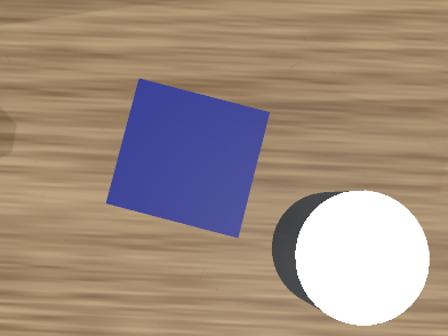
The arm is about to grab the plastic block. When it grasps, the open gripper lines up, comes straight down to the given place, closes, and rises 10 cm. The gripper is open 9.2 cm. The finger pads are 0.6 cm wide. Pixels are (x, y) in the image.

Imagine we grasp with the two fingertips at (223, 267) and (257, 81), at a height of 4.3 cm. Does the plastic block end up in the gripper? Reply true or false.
true
